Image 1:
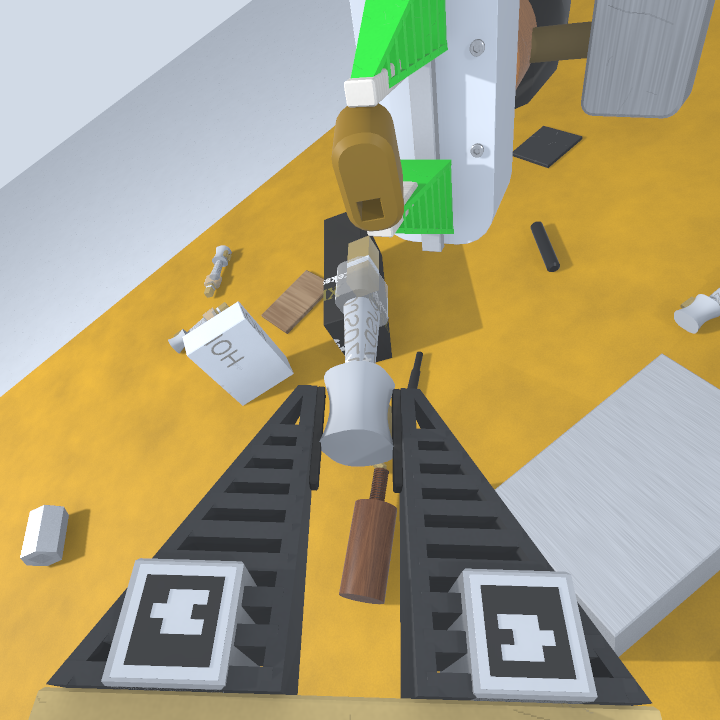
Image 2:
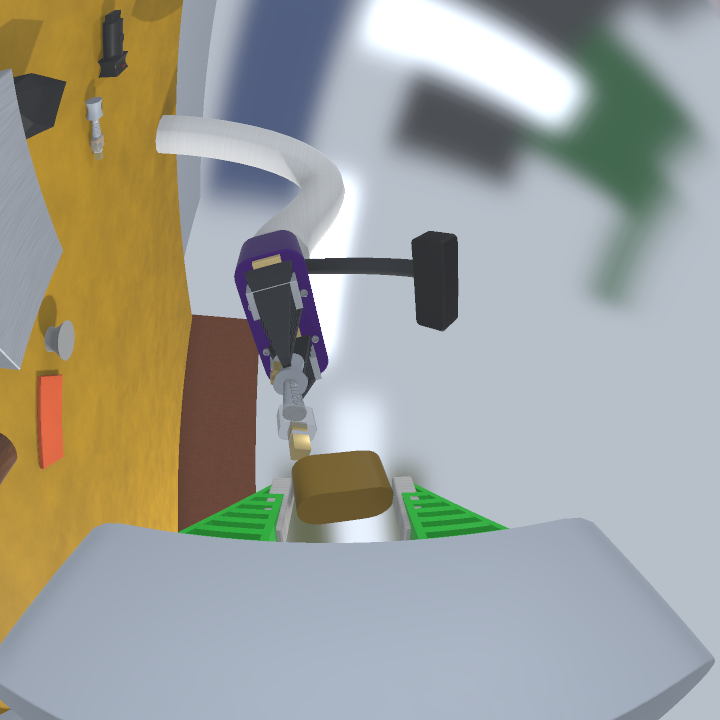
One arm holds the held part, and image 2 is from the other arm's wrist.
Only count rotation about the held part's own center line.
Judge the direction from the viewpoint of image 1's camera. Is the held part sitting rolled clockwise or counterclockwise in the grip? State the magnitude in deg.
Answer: Counterclockwise, 29°
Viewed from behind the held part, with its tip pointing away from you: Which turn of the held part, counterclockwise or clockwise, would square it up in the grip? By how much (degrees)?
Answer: Clockwise, 29°
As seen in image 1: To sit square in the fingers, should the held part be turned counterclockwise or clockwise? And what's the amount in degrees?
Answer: Clockwise, 29°
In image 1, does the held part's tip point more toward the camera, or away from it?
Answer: Away
